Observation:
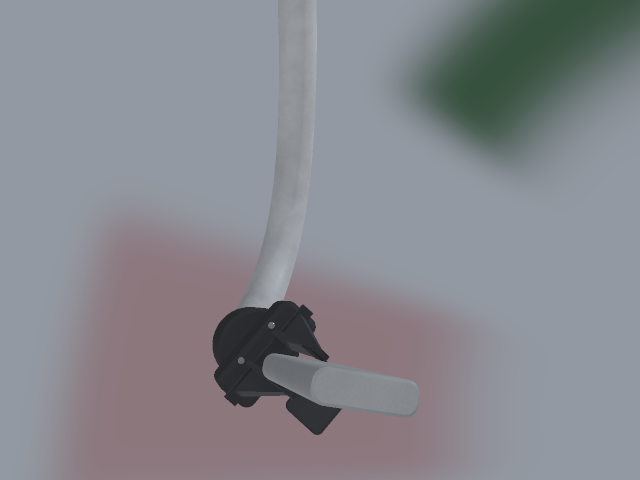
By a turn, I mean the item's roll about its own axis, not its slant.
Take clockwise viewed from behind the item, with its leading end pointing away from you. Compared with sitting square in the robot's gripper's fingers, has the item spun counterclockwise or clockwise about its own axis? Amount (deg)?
clockwise, 31°

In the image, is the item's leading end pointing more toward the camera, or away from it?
toward

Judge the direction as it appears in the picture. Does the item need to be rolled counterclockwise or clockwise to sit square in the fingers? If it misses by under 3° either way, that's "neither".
clockwise
